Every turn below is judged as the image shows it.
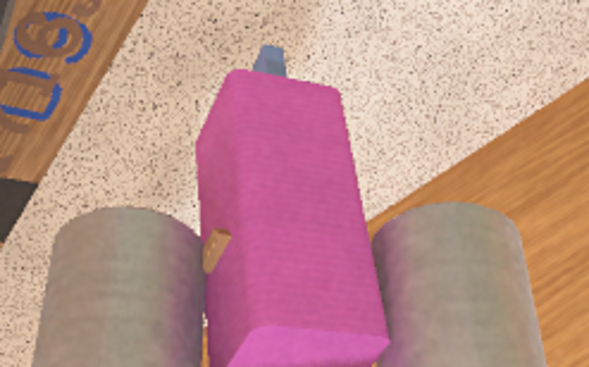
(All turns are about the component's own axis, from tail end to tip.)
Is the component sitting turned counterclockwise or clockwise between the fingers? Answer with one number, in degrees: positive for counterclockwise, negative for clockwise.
-21.6
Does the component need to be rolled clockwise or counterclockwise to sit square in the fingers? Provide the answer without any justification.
counterclockwise
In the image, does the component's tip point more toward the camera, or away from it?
away
